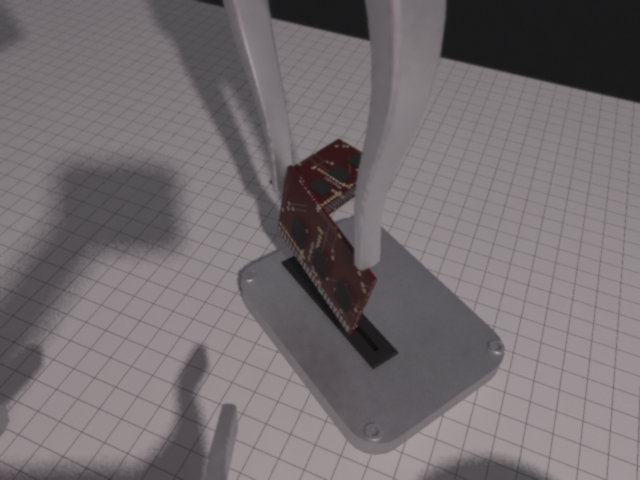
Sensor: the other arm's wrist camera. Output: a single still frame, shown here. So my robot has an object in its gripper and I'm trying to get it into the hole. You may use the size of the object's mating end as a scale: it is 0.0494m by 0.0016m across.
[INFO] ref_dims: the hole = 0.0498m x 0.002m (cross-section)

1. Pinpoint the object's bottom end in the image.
(313, 279)
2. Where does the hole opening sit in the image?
(336, 303)
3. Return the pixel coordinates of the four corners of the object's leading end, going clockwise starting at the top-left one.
(277, 231), (281, 230), (352, 332), (348, 334)
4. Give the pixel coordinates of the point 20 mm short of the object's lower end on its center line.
(322, 248)
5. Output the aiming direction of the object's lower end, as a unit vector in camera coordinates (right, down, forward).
[-0.16, 0.58, 0.80]
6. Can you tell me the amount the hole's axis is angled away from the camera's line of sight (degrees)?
38
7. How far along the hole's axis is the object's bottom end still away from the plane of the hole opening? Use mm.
15.5 mm
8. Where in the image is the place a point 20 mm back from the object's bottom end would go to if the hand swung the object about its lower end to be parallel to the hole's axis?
(314, 241)
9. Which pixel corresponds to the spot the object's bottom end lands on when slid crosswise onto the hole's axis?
(338, 277)
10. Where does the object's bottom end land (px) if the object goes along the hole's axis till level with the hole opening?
(312, 306)
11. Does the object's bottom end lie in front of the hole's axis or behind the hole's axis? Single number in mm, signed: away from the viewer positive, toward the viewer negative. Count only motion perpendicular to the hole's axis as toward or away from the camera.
-2.0
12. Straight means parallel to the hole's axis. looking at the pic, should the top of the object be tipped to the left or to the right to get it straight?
left
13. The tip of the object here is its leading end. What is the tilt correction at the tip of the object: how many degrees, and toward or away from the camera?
8° toward the camera
